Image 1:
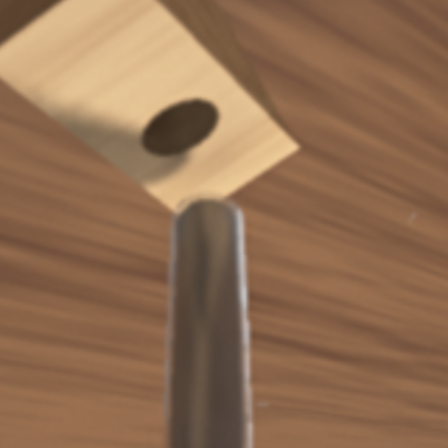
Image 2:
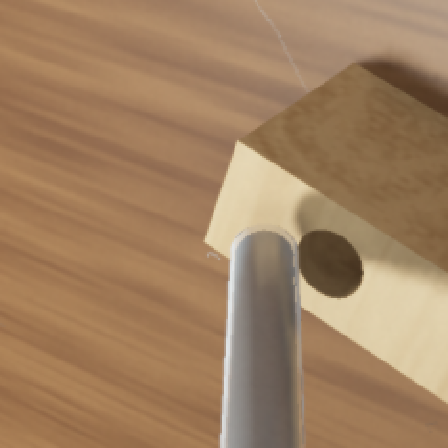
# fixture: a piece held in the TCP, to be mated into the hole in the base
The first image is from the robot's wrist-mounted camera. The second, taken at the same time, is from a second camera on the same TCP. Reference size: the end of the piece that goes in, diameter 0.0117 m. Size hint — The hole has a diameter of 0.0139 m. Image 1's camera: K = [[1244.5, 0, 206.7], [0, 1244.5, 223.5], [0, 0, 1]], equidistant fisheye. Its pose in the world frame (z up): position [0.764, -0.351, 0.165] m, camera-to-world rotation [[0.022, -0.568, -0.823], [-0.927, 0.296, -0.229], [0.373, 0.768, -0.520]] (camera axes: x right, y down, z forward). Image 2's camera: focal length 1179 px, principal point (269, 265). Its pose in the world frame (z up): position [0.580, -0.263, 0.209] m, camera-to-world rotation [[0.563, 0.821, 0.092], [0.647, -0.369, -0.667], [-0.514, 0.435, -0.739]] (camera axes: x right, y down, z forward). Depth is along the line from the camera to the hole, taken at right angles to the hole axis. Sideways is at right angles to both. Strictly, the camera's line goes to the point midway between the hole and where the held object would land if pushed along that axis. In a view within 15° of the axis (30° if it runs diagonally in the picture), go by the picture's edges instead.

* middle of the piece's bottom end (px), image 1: (207, 218)
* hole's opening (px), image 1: (180, 128)
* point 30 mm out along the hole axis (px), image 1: (252, 272)
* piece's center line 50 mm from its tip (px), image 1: (207, 425)
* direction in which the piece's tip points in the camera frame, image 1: [0.00, -0.55, 0.84]
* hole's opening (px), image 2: (329, 264)
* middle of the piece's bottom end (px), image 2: (264, 249)
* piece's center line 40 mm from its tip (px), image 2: (263, 399)
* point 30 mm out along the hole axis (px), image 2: (241, 345)
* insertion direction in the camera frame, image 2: [0.51, -0.44, 0.74]
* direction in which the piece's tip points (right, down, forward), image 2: [0.00, -0.55, 0.84]
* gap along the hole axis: 12 mm
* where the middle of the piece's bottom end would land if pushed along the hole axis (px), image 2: (299, 220)
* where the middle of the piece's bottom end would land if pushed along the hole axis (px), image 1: (180, 163)

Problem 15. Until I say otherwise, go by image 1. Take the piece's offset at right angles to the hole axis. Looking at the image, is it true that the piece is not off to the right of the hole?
Yes

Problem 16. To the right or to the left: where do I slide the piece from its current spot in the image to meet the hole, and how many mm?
To the right, 3 mm

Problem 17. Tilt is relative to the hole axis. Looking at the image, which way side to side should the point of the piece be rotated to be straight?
Left

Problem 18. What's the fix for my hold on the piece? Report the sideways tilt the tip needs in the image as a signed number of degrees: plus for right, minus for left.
-14°

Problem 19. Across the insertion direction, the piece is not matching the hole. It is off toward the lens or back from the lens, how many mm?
Back from the lens, 9 mm.

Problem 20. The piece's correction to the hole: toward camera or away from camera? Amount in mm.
Toward camera, 9 mm.

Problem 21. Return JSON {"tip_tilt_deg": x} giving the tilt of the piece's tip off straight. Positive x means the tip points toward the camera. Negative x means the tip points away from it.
{"tip_tilt_deg": -28}

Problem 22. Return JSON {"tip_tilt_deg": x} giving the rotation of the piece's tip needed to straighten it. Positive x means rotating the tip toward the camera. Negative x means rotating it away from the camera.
{"tip_tilt_deg": 28}

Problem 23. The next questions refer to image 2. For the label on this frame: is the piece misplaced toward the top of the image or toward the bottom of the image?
Top
